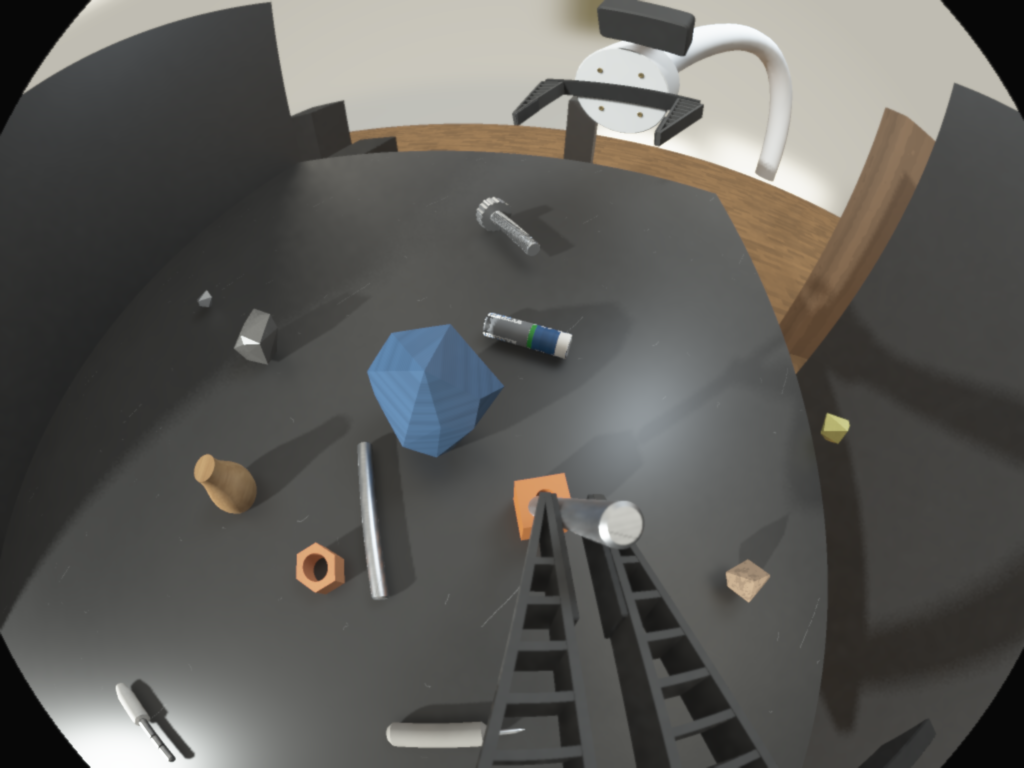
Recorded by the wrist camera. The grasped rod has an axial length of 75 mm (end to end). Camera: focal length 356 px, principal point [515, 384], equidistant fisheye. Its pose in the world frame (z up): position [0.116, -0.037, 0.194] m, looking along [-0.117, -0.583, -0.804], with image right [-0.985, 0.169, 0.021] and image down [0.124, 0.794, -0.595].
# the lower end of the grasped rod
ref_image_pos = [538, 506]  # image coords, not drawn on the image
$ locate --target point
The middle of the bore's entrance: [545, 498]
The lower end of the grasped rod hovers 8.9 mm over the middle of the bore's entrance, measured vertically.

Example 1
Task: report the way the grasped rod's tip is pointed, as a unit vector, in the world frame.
[0.04, -0.34, -0.94]
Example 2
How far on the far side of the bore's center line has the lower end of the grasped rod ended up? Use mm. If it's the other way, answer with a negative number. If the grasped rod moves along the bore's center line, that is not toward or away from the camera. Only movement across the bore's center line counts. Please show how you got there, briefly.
Tip at [538, 506], bore at [545, 498]
Gap along the axis ≈ 8.9 mm
Pushed straight in, it lands at [536, 513]
Its miss has a component of 17.0 px to the near side
Scale that way ≈ 2.48 px/mm
Offset = 17.0 / 2.48 = 6.9 mm
Answer: -6.9
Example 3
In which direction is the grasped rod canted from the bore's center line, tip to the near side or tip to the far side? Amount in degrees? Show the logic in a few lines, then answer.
Tip at [538, 506]
50 mm back along its center line: [578, 516]
If it were straight, that would be at [555, 442]
The difference has a component of 59.6 px to the near side
At about 4.13 px/mm, that's 59.6 / 4.13 = 14.4 mm
Its back end leans asin(14.4 / 50) = 17° that way, so its tip points to the far side
Answer: far side, 17 degrees
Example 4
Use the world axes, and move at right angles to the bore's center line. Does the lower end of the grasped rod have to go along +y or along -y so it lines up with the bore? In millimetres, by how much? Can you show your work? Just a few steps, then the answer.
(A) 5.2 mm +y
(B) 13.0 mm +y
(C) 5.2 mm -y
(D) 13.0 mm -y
Move right ≈ 1.8 mm, along [-0.89, 0.45, 0.00]
Move to the far side ≈ 6.8 mm, along [-0.45, -0.89, 0.00]
y: 1.8 × 0.45 + 6.8 × -0.89 = -5.2 mm
Answer: C
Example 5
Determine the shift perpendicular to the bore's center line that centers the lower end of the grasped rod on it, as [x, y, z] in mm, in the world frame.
[-4.7, -5.3, 0.0]
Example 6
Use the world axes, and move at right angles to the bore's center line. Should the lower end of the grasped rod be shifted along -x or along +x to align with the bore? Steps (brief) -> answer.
Move right ≈ 1.8 mm, along [-0.89, 0.45, 0.00]
Move to the far side ≈ 6.8 mm, along [-0.45, -0.89, 0.00]
x: 1.8 × -0.89 + 6.8 × -0.45 = -4.7 mm
Answer: -x
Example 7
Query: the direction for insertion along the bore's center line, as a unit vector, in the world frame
[0.00, 0.00, -1.00]
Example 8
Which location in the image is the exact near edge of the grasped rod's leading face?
[535, 514]
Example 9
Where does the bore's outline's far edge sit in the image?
[548, 489]
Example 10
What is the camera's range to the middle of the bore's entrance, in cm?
13.9 cm
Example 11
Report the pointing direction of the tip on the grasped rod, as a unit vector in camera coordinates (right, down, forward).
[-0.11, 0.29, 0.95]
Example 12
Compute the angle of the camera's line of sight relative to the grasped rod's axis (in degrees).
10 degrees
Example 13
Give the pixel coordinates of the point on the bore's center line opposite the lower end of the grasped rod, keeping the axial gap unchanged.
[548, 490]
